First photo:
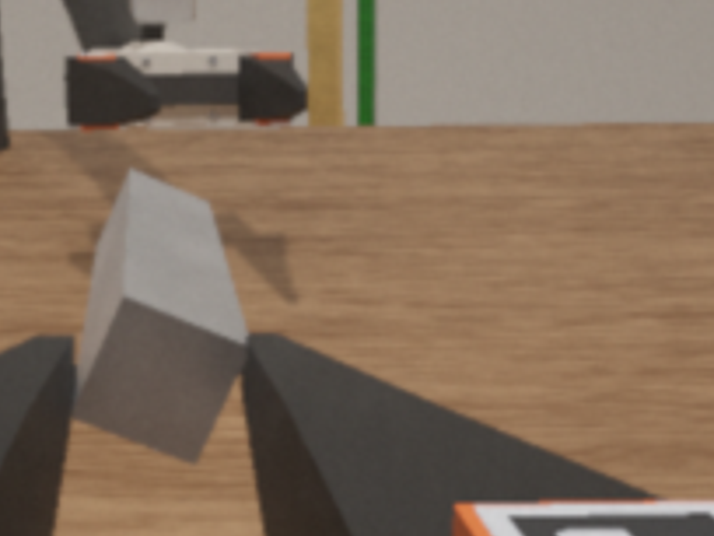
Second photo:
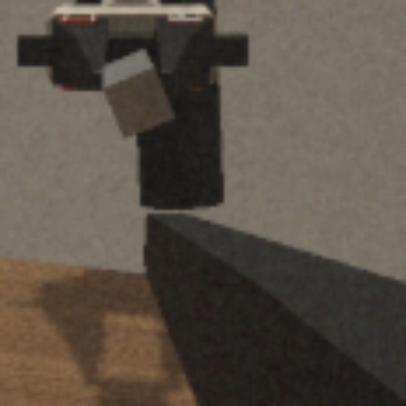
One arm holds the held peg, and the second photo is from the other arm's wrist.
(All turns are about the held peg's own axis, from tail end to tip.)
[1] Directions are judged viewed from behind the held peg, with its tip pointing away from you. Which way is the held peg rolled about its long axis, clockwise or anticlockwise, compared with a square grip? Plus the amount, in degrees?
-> Clockwise, 24°
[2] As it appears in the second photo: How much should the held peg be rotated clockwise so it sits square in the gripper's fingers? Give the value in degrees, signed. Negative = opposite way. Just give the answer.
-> +24
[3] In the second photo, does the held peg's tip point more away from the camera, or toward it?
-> Toward
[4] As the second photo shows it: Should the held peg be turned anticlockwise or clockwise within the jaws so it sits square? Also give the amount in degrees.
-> Clockwise, 24°
